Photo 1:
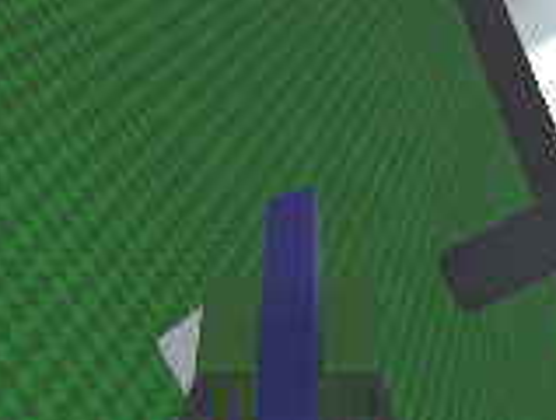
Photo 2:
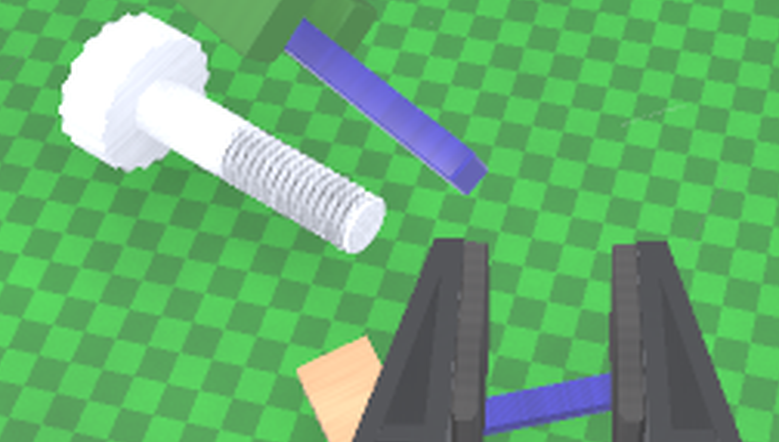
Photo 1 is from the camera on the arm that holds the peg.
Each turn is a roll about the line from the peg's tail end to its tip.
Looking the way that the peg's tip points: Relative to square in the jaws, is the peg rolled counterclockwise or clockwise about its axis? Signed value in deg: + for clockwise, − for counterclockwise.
-15

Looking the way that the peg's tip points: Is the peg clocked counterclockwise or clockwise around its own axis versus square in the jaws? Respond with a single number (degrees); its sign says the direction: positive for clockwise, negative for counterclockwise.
-15

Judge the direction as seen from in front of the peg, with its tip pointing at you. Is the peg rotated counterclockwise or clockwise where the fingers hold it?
clockwise

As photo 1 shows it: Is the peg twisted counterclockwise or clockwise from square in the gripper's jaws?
counterclockwise
